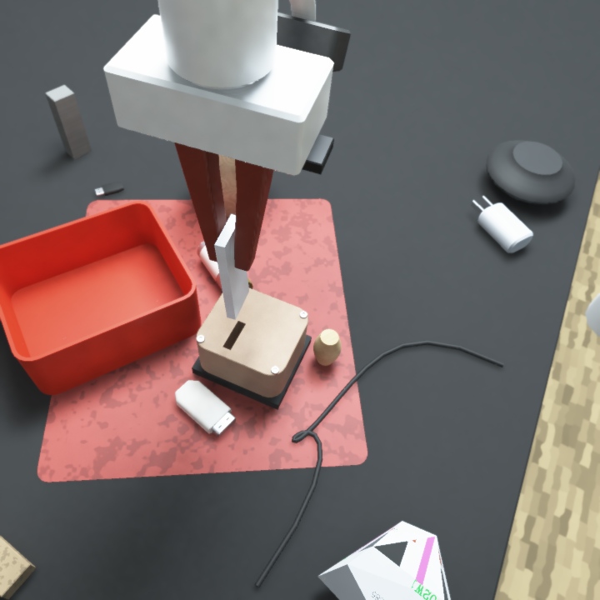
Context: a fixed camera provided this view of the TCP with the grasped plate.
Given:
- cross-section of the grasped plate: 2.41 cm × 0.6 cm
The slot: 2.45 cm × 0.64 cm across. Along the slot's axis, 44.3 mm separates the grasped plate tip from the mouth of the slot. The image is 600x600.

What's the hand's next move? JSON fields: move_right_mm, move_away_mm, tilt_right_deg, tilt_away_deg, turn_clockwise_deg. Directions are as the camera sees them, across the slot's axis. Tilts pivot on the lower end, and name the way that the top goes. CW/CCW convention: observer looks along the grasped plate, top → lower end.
{"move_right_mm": -3.6, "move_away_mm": 3.5, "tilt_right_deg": 3, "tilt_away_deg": -2, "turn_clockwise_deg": 5}
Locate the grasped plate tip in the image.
[238, 304]
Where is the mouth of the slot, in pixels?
[234, 335]
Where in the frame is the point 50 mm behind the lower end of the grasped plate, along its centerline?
[231, 254]
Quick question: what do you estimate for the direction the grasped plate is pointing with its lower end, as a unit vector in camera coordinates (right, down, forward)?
[-0.01, 0.59, 0.81]
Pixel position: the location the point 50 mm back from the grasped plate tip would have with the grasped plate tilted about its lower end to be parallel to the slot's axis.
[236, 255]
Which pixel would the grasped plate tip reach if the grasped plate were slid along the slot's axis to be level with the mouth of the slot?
[239, 339]
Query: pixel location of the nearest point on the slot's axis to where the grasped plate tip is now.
[232, 300]
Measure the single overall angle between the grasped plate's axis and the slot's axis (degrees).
3.6 degrees
